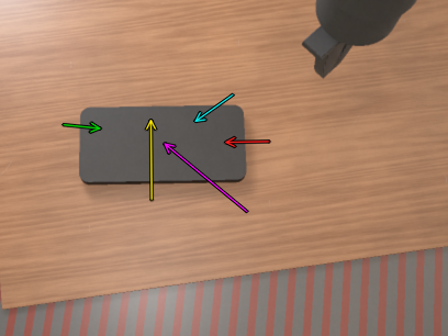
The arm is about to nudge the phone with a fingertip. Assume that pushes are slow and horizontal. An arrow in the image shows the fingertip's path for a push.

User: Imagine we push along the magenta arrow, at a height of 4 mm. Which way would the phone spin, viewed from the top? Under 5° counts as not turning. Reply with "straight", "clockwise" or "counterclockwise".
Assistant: counterclockwise
